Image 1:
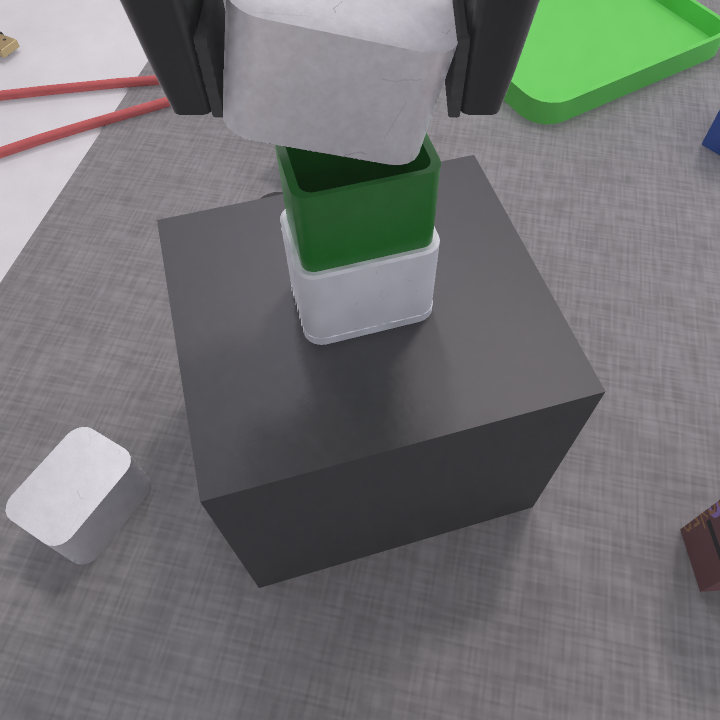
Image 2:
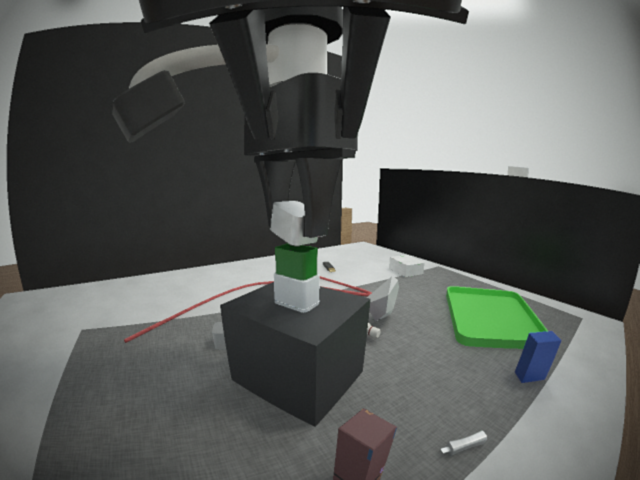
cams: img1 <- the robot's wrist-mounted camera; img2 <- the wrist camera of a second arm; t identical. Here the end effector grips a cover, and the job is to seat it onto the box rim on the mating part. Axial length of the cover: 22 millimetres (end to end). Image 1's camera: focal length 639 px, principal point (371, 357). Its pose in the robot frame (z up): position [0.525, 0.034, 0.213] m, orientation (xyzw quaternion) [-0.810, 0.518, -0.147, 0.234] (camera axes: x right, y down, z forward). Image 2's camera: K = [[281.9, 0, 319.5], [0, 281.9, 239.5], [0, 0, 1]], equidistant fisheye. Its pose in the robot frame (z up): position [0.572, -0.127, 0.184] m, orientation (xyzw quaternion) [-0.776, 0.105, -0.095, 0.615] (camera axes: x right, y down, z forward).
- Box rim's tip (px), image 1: (356, 150)
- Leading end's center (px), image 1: (325, 106)
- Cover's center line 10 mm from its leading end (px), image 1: (334, 57)
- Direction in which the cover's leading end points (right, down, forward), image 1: [-0.22, 0.52, 0.83]
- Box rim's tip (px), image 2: (296, 247)
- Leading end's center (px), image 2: (293, 235)
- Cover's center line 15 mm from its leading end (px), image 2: (295, 217)
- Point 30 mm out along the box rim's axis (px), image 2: (296, 209)
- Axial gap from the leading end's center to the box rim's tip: 9.0 mm
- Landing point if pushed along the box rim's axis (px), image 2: (293, 246)
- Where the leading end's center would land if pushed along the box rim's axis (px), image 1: (328, 146)

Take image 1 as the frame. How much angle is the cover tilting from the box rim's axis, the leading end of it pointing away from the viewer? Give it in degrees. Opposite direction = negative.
0.9

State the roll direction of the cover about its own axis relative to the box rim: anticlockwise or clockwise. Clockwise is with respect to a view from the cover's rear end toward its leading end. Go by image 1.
Clockwise

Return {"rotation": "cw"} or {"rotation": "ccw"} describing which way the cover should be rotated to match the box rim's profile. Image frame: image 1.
{"rotation": "ccw"}

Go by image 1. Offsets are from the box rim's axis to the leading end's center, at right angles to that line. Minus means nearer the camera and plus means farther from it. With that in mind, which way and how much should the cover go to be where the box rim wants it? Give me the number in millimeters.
-1.6 mm

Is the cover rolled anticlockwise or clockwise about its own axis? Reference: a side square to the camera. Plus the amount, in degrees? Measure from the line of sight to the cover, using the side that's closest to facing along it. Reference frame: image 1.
Anticlockwise, 4.4 deg

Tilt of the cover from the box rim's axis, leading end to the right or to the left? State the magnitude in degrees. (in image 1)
Left, 12.7 deg

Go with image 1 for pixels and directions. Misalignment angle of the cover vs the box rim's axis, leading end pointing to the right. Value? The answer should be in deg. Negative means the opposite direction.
-12.7
